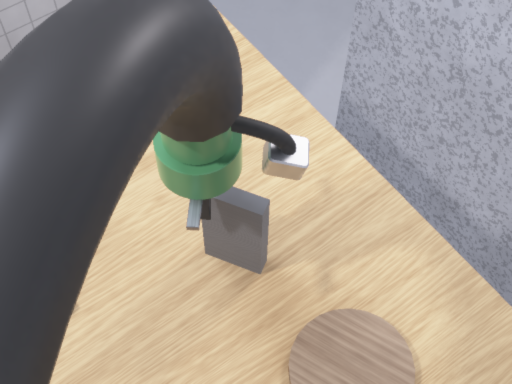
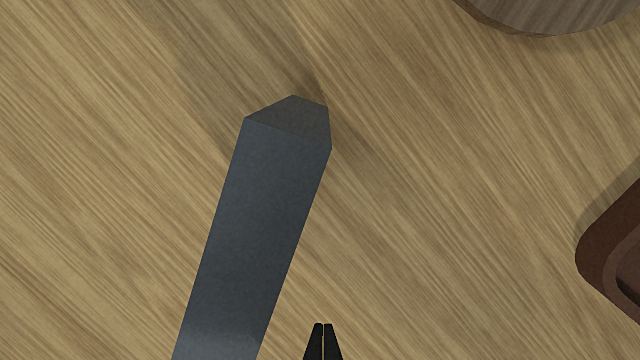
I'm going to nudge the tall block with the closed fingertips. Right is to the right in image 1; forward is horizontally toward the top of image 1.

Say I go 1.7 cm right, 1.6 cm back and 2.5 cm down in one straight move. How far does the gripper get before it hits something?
All the way
